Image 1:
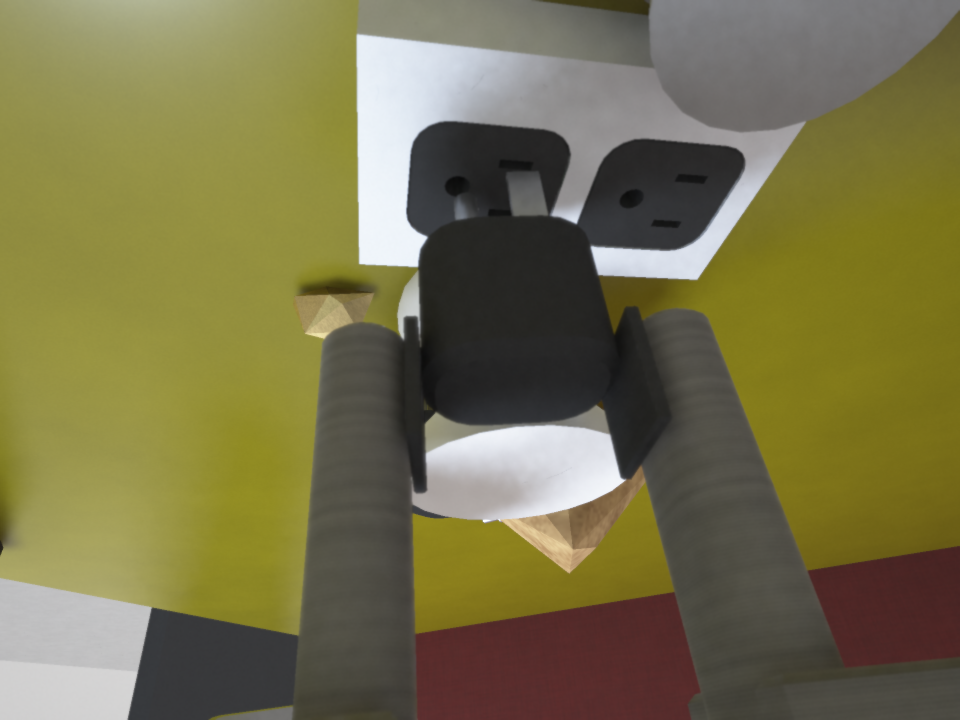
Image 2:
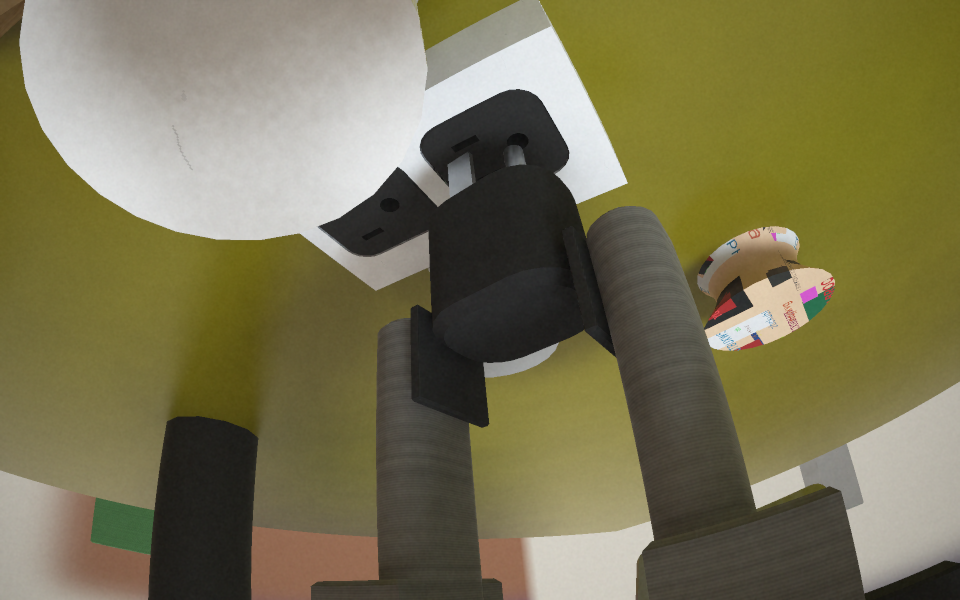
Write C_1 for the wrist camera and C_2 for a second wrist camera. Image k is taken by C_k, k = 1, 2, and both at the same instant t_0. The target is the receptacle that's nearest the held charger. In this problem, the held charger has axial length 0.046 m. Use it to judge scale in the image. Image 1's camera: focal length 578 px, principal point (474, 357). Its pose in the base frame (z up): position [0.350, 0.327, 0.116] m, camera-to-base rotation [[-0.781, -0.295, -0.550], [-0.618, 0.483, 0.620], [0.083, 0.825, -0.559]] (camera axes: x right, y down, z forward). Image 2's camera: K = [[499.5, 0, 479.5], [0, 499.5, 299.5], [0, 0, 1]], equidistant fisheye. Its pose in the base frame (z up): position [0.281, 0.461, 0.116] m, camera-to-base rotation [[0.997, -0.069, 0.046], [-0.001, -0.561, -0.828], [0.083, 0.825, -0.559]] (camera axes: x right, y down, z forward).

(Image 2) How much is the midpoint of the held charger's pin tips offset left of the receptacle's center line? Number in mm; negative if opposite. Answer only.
1.3

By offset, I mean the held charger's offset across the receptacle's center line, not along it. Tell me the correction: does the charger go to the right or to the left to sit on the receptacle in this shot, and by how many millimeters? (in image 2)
To the right, 1.3 millimeters

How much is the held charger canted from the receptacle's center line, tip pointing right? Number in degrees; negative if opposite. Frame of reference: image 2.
0

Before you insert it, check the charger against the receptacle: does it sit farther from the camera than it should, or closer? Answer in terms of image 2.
Farther

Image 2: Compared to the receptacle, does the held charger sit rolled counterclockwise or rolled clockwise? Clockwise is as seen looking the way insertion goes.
Counterclockwise

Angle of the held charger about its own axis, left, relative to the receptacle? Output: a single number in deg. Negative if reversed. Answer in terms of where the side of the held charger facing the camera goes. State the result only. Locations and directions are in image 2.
7
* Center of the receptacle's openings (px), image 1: (485, 188)
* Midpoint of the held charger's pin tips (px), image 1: (494, 199)
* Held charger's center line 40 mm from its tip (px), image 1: (517, 360)
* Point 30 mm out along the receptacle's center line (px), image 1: (501, 299)
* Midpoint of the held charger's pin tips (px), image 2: (492, 163)
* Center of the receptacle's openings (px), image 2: (496, 151)
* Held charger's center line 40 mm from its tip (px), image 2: (514, 300)
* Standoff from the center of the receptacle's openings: 3.4 mm
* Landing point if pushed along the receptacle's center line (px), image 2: (491, 154)
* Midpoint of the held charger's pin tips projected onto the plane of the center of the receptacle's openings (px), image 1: (492, 188)

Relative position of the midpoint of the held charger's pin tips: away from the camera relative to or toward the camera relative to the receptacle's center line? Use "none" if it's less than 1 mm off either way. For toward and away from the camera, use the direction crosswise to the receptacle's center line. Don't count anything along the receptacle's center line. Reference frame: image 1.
none

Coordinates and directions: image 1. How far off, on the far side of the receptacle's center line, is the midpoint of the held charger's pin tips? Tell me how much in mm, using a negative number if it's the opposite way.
0.3
